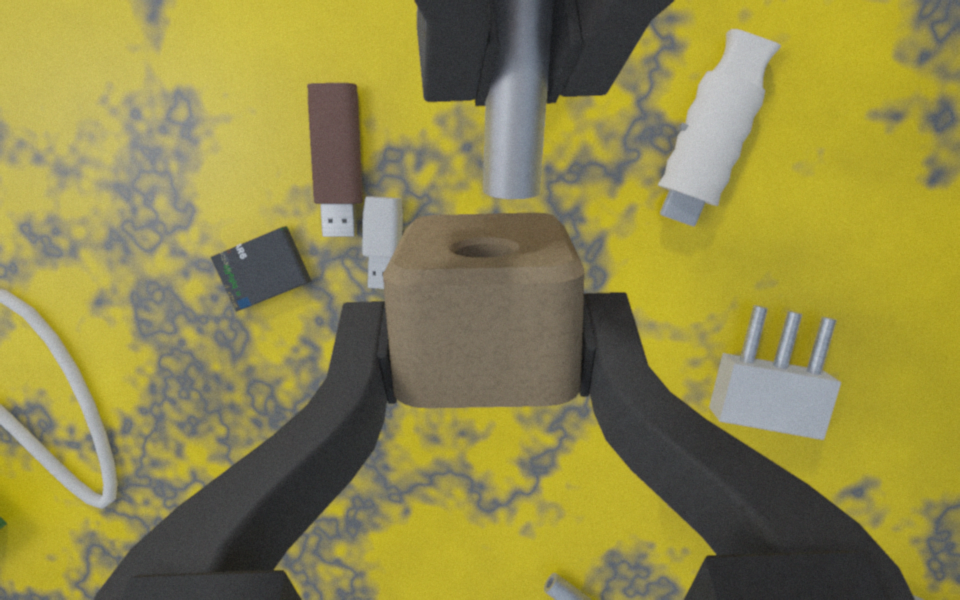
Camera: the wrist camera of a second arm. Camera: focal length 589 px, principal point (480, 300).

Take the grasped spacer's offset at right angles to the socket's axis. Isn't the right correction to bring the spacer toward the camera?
No
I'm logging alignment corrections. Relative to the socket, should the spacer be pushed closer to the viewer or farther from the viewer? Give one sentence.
It should be pushed farther from the viewer.
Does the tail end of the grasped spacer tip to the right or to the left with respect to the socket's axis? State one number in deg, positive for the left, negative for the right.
-3.3
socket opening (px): (484, 247)
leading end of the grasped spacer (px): (511, 191)
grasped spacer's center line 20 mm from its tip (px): (518, 45)
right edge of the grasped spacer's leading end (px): (539, 192)
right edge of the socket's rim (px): (514, 246)
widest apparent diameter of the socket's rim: 60 px
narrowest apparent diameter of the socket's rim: 17 px
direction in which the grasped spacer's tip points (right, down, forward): [-0.03, 0.90, 0.43]
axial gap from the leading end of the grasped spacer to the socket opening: 9.3 mm
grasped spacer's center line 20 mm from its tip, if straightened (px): (509, 45)
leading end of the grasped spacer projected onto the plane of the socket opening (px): (512, 251)
